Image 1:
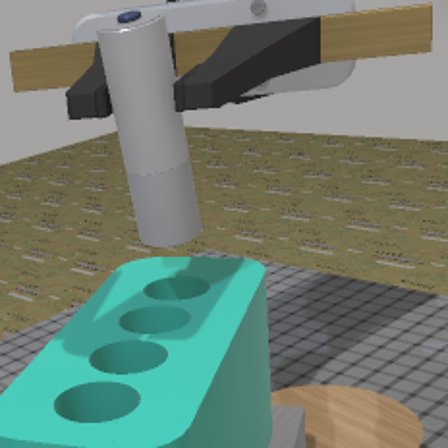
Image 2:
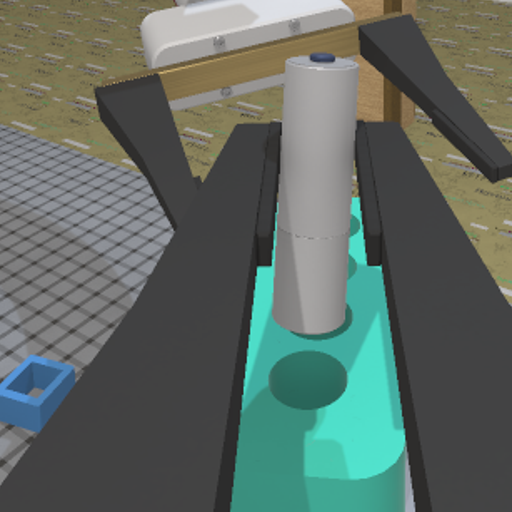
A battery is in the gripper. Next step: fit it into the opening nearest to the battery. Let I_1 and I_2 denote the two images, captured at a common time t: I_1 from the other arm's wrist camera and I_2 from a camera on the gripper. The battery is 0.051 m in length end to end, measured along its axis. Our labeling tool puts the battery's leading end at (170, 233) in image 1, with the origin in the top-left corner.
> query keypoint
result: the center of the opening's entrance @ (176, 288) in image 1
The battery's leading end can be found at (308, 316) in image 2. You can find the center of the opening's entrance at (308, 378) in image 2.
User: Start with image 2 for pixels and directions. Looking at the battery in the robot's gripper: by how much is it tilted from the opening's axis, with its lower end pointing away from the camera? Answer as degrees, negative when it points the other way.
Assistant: -9
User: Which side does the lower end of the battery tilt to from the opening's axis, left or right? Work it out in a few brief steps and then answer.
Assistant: Lower end at (308, 316)
50 mm back along its center line: (322, 61)
If it were straight, that would be at (304, 71)
The difference has a component of 18.7 px right
At about 5.33 px/mm, that's 18.7 / 5.33 = 3.5 mm
Its rear end leans asin(3.5 / 50) = 4° that way, so its lower end points left
=> left
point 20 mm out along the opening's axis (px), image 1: (170, 206)
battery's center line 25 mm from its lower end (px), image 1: (151, 133)
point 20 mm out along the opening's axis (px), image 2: (306, 287)
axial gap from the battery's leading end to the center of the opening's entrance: 13.6 mm
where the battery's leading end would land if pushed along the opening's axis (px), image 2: (309, 377)
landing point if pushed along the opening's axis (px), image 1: (175, 288)
